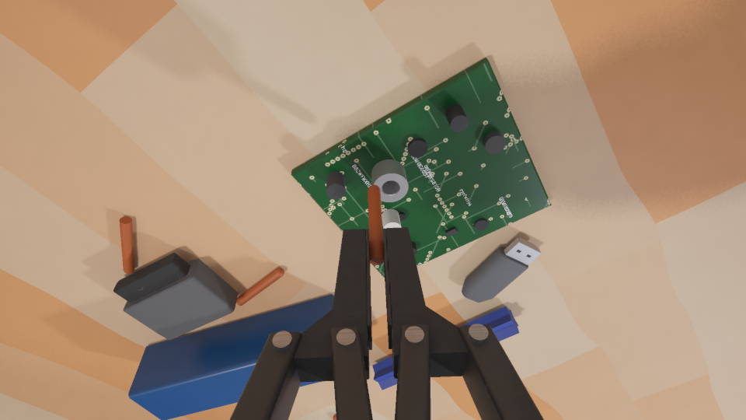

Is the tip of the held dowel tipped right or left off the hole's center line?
right
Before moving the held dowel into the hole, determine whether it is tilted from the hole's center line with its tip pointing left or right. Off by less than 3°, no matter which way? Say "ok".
right
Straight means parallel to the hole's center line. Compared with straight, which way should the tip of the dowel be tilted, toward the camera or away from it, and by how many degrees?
Away from the camera, 14°
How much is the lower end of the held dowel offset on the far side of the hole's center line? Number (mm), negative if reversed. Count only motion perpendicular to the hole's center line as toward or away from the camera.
-3.6
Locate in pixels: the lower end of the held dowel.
(373, 186)
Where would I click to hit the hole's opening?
(390, 188)
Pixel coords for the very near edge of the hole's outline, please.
(389, 181)
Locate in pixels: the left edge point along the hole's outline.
(382, 189)
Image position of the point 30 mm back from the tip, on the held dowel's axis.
(376, 260)
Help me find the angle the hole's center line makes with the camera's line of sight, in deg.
37°
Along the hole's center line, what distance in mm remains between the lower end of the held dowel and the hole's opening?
2.4 mm
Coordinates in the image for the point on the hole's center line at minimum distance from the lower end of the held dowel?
(391, 192)
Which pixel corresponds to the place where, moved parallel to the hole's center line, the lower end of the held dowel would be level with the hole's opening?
(373, 182)
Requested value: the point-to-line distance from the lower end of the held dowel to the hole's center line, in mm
6.8 mm
